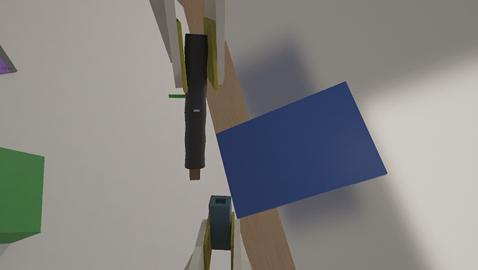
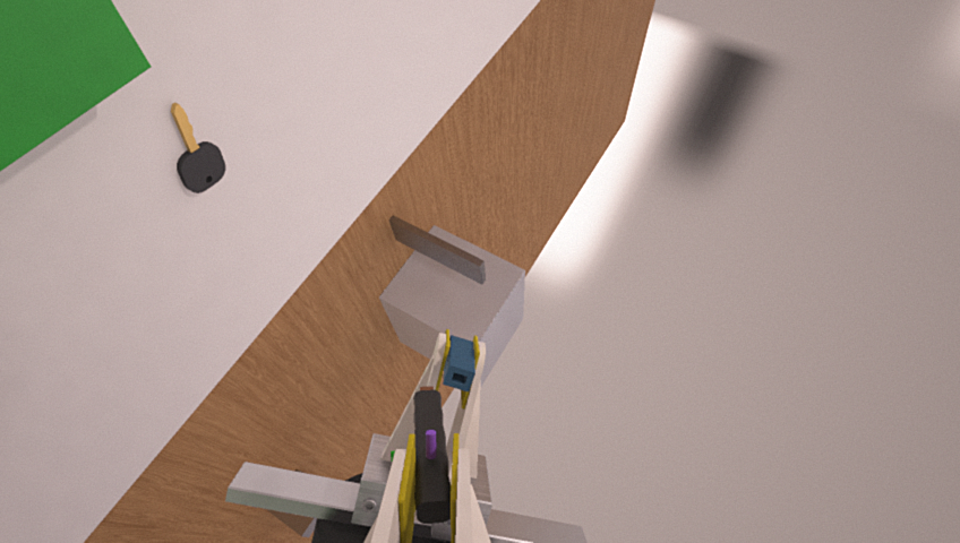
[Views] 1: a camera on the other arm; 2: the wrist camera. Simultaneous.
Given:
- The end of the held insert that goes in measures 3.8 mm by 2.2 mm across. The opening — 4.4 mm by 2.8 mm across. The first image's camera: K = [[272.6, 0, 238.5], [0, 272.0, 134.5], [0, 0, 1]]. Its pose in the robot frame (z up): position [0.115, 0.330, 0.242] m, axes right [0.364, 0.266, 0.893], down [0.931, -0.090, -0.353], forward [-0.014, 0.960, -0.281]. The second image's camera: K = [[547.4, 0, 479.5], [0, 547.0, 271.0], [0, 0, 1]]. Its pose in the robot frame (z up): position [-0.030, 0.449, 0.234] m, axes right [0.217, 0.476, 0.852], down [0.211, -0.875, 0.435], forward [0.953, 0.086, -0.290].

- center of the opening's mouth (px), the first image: [220, 200]
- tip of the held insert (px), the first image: [194, 178]
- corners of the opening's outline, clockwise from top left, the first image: [215, 198], [225, 198], [225, 203], [214, 202]
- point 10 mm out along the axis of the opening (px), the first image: [219, 180]
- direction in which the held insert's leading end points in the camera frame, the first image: [-0.07, 0.93, 0.35]
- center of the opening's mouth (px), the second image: [459, 378]
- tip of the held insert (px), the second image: [426, 389]
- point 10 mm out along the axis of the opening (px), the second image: [459, 395]
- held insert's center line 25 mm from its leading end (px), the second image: [429, 436]
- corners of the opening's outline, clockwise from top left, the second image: [453, 372], [467, 376], [464, 384], [450, 380]
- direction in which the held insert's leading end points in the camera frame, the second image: [-0.12, -0.24, 0.96]
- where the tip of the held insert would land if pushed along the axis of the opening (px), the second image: [428, 372]
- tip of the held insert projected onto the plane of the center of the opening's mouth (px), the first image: [196, 201]
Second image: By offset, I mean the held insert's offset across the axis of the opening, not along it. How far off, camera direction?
1.6 mm too close to the camera.
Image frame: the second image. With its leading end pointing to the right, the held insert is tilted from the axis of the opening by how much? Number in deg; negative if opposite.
-5
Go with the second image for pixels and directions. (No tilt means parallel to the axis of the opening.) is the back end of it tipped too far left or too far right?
right
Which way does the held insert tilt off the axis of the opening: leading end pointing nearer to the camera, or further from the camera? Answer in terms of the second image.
further
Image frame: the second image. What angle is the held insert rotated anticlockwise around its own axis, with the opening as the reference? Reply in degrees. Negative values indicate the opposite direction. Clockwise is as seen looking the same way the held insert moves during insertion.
19
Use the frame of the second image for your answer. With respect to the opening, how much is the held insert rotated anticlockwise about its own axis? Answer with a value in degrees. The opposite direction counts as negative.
19
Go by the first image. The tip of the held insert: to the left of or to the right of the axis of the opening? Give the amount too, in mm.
left, 9.4 mm
